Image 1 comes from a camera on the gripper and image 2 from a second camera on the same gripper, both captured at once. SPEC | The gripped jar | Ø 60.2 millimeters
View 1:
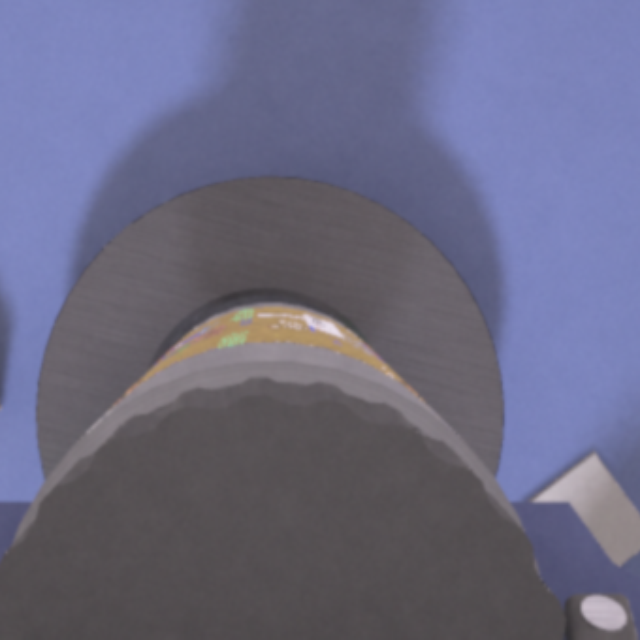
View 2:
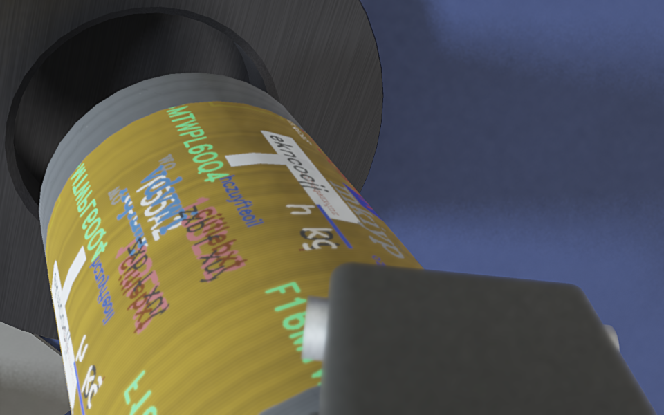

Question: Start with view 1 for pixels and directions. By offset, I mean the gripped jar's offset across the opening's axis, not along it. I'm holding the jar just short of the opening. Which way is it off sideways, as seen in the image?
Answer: Right.

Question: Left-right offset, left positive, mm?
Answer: -1 mm

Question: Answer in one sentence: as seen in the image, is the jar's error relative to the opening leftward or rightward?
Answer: Its error is rightward.

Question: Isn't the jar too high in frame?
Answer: Yes

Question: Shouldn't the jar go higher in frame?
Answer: No

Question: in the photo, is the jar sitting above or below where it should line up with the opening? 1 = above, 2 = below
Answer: 1
